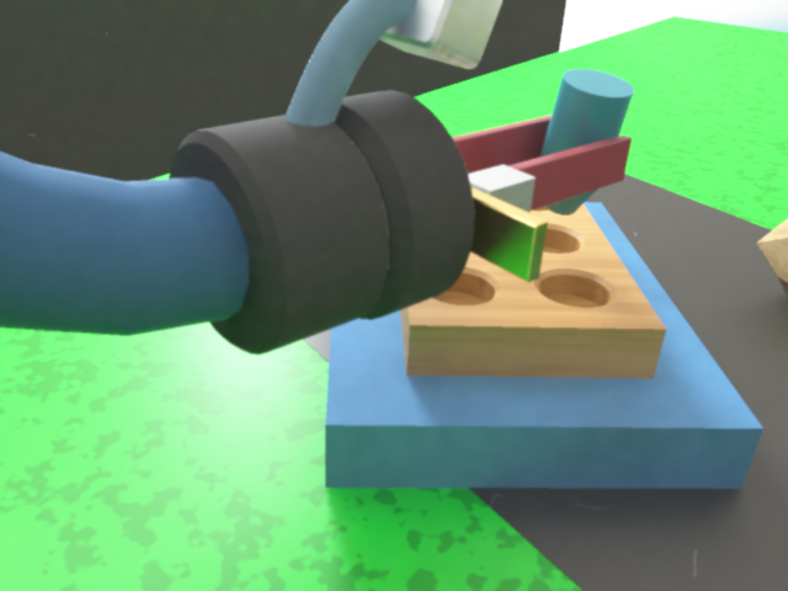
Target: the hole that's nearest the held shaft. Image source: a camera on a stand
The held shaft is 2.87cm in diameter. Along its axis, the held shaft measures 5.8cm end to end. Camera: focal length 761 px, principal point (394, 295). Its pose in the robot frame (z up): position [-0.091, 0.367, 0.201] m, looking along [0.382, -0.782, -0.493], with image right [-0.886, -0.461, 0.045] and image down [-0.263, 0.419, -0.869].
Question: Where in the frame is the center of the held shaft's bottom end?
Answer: (560, 207)
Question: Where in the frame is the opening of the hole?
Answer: (549, 237)
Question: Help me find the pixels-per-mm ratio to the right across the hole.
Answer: 2.2
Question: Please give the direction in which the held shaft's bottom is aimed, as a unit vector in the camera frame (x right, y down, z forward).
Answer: [-0.13, 0.79, 0.59]
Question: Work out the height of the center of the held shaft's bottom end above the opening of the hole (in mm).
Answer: 20 mm
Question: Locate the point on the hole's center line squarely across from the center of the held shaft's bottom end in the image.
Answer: (555, 197)
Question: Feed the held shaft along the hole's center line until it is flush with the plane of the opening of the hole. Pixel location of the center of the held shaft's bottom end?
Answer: (553, 248)
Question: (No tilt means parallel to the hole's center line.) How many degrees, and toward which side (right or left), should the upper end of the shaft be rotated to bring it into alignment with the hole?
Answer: 6.7° to the left
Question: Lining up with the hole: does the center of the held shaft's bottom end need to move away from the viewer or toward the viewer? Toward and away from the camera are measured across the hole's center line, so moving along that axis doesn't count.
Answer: away
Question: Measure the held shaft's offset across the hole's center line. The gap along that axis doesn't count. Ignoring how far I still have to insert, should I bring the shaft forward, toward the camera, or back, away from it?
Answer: I should bring it back.
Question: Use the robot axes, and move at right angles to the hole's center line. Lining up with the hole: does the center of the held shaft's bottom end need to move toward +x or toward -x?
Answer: +x
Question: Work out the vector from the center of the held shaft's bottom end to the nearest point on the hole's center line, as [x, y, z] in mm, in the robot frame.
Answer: [5.2, -10.6, 0.0]
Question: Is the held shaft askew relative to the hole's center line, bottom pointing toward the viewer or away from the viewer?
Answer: away
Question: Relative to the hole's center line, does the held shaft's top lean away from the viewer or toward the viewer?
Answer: toward
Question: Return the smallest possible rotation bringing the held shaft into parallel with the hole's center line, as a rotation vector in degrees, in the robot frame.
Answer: [4, 8, 0]
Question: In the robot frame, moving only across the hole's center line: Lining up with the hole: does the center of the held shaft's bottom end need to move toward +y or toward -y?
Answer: -y
